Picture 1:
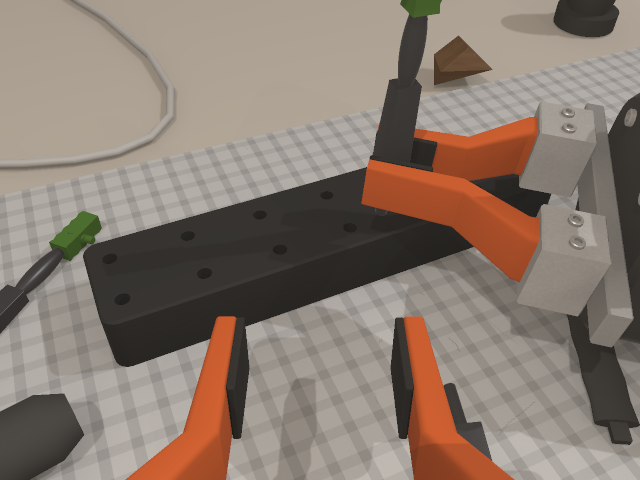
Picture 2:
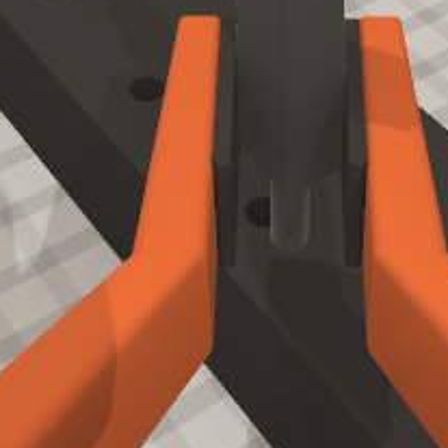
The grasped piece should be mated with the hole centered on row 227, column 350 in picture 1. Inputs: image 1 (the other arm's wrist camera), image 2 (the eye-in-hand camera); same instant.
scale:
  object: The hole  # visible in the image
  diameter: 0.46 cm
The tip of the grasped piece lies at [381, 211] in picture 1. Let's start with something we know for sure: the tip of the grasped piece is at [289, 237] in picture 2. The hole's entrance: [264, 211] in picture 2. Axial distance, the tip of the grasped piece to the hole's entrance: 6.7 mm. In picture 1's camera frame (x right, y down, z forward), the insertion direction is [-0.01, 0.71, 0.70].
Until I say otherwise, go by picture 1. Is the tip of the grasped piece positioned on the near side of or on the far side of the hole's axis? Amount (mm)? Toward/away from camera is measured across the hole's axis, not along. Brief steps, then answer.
Picture 1: bottom at [381, 211], hole at [350, 227]
Picture 2: bottom at [289, 237], hole at [264, 211]
Let g be the gap along the axis, d the offset away from picture 1's camera, and s the offset to the right in picture 1
s ≈ 9.6 mm
In picture 1 it looks 5.7 mm out along the axis: 0.73 g + 0.68 d - 0.02 s = 5.7
In picture 2 it looks 2.8 mm across the axis (right is positive): 0.99 d + 0.14 s = 2.8
Solving: g = 6.7 mm, d = 1.5 mm
=> Far side, 1.5 mm

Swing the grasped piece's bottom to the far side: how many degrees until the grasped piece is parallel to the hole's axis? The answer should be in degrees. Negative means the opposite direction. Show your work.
If it were straight, the grasped piece would be seen about 49° from end-on
It's seen about 46° from end-on
Its back end leans 49 - 46 = 3° to the near side, so its bottom points to the far side
=> -3

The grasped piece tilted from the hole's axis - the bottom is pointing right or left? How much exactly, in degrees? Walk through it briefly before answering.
Bottom at [381, 211]
50 mm back along its center line: [406, 78]
If it were straight, that would be at [396, 73]
The difference has a component of 10.0 px right
At about 3.76 px/mm, that's 10.0 / 3.76 = 2.7 mm
Its back end leans asin(2.7 / 50) = 3° that way, so its bottom points left
=> Left, 3°
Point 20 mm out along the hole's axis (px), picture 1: [353, 180]
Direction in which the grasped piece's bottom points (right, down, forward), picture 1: [-0.06, 0.67, 0.74]
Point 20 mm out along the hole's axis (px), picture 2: [271, 83]
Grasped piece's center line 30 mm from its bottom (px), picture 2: [290, 33]
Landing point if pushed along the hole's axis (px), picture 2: [286, 278]
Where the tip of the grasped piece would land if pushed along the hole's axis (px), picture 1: [379, 226]
